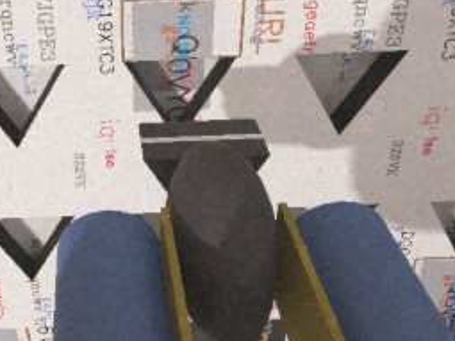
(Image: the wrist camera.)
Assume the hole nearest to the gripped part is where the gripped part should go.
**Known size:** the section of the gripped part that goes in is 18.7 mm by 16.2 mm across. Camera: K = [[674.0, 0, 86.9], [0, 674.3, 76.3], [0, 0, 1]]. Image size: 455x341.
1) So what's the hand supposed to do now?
It's lined up and straight, so slide it straight in.
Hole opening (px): (179, 88)
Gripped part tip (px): (194, 147)
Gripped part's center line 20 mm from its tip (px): (216, 228)
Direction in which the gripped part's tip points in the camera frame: [-0.01, -0.46, 0.89]
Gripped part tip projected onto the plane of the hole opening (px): (179, 88)
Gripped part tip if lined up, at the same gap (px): (194, 147)
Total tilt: 0°
